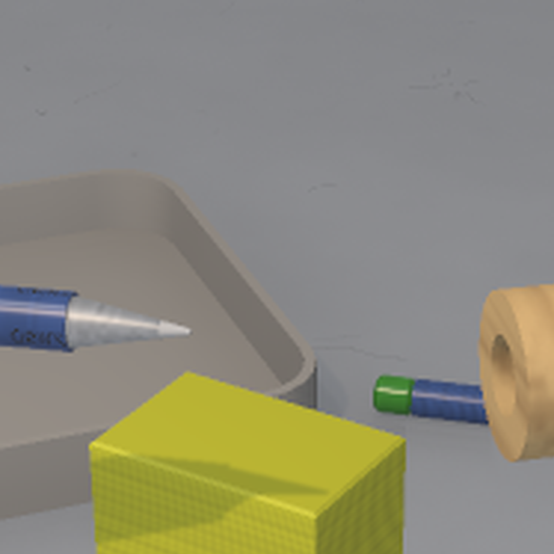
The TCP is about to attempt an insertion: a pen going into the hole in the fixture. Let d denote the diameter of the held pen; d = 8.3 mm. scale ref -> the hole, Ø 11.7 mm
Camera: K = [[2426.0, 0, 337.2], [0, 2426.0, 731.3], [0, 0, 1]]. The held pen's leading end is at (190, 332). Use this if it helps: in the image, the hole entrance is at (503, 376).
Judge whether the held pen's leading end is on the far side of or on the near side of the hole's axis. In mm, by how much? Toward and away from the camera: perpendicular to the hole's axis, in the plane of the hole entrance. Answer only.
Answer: far side, 1.9 mm
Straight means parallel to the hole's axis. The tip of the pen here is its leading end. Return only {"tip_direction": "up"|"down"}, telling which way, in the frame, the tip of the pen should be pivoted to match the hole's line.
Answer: {"tip_direction": "up"}
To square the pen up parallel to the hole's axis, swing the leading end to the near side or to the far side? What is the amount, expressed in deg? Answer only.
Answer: far side, 23°
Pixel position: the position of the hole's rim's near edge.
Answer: (514, 375)
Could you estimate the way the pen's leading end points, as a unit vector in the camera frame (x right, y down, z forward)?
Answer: [0.98, 0.11, -0.16]
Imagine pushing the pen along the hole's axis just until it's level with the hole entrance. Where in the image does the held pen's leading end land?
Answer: (491, 299)
